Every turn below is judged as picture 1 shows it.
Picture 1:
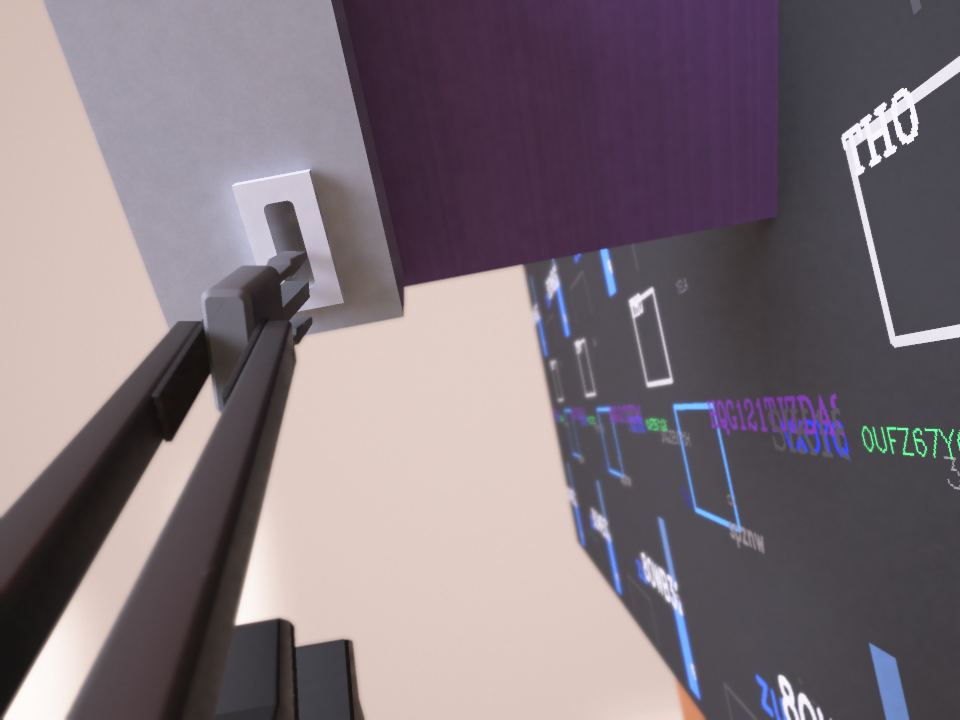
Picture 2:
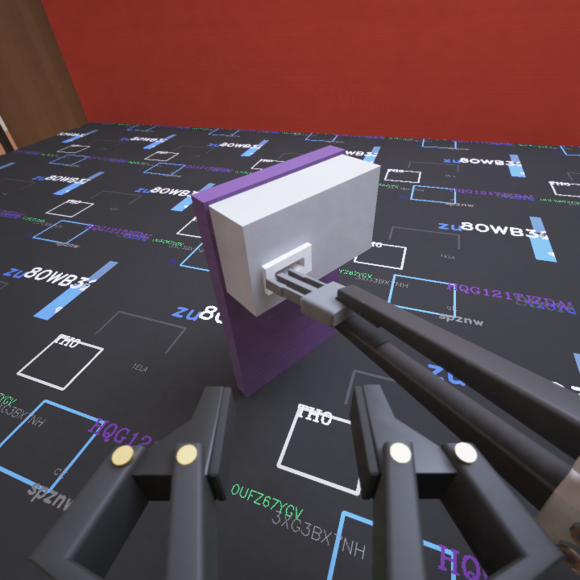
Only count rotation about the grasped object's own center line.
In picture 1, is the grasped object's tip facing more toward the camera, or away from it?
away
